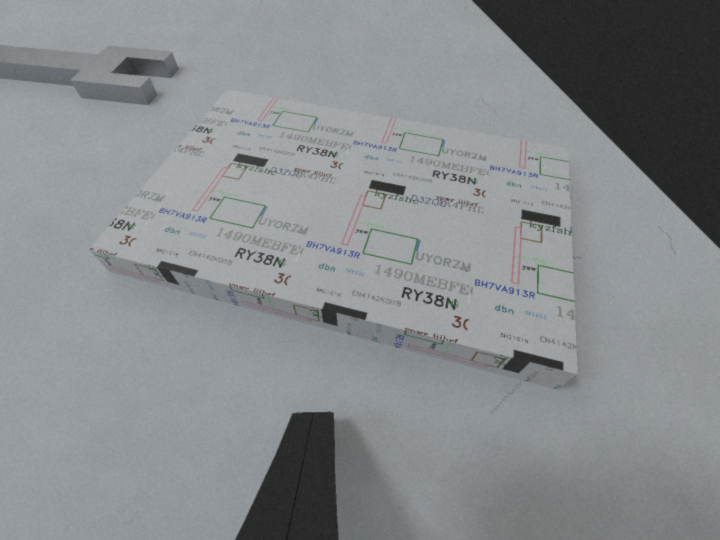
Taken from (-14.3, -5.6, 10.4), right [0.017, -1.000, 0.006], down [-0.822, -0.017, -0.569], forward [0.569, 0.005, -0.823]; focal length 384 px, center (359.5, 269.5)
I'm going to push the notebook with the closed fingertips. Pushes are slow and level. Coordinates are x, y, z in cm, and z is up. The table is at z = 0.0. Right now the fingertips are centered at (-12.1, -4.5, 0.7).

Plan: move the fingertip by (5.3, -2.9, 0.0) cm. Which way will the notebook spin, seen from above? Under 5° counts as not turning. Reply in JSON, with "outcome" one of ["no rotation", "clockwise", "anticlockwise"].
{"outcome": "anticlockwise"}
